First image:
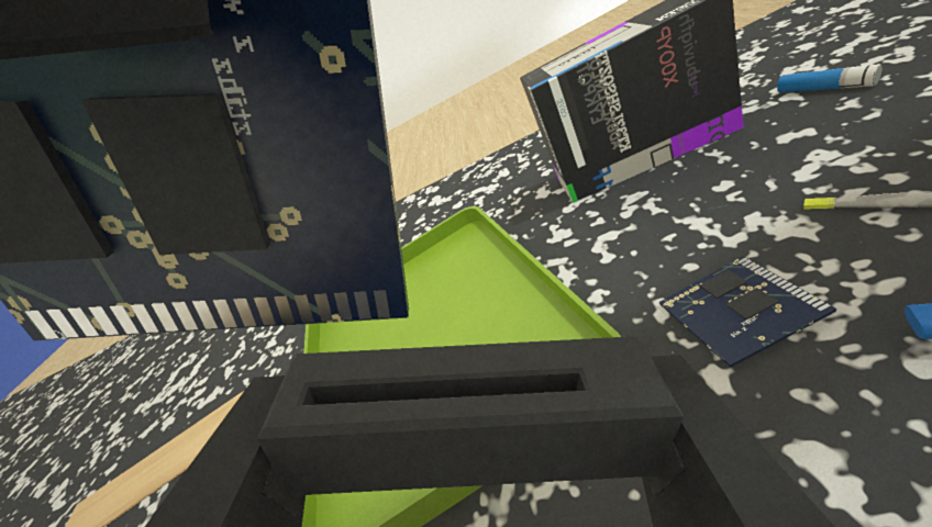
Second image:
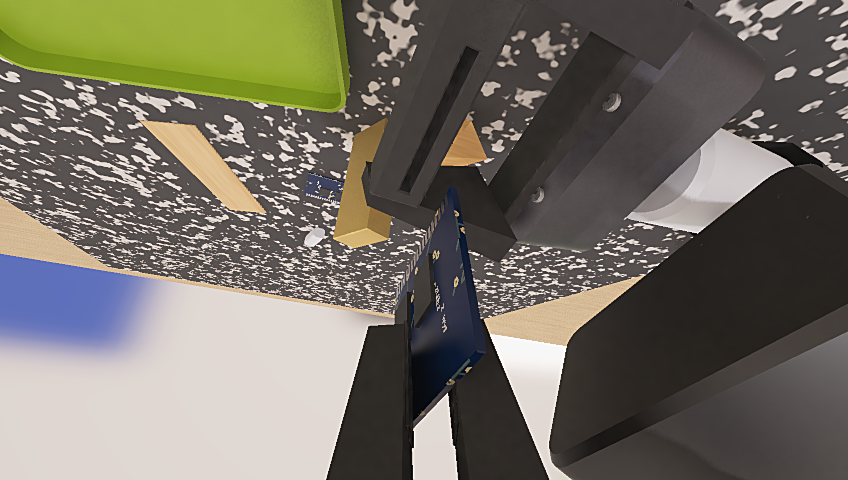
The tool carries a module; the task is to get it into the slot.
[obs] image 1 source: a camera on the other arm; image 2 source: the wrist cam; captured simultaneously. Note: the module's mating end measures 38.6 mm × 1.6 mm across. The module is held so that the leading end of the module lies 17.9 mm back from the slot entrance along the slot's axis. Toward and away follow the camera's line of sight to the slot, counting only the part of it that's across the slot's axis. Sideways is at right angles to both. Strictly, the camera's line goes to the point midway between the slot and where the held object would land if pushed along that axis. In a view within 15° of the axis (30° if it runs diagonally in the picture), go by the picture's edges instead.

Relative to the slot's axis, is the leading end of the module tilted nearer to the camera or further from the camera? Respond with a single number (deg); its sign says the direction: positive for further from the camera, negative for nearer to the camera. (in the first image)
-1.5

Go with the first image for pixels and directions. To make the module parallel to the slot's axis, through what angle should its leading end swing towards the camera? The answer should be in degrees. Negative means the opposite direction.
-1.5

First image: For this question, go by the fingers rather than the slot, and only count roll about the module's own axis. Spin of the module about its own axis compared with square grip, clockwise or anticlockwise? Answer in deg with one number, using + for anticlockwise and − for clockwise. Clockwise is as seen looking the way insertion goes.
-23.6

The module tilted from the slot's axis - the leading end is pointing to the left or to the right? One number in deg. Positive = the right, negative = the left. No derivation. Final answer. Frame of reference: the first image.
-1.6

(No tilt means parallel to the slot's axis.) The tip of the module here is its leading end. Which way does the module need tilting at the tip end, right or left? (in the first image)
Right

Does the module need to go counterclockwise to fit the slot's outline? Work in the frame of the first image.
No

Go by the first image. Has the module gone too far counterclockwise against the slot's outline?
Yes

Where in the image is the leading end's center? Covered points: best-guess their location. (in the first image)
(228, 325)

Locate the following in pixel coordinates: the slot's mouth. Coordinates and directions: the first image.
(443, 386)

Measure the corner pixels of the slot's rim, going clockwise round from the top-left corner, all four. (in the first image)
(307, 384), (579, 370), (586, 388), (300, 403)

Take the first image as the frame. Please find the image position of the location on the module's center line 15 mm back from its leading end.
(170, 194)

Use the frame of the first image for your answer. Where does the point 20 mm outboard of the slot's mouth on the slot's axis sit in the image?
(432, 273)

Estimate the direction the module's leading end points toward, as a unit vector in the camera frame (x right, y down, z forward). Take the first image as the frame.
[0.02, 0.85, 0.53]

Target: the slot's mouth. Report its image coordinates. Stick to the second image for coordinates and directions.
(433, 131)

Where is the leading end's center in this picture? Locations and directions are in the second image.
(421, 246)

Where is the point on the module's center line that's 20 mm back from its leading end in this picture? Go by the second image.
(425, 311)

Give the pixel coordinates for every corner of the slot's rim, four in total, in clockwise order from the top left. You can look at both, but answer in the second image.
(466, 46), (479, 52), (409, 194), (399, 190)

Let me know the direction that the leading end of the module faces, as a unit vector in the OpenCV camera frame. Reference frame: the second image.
[-0.04, -0.68, 0.73]

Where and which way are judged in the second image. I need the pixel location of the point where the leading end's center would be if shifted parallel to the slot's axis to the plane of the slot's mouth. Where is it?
(418, 202)

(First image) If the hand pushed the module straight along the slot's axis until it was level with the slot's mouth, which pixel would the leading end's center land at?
(279, 425)

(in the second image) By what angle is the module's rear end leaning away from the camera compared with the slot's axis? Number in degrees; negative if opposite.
-1.8

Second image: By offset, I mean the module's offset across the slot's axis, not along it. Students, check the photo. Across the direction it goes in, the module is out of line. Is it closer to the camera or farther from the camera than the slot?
Farther
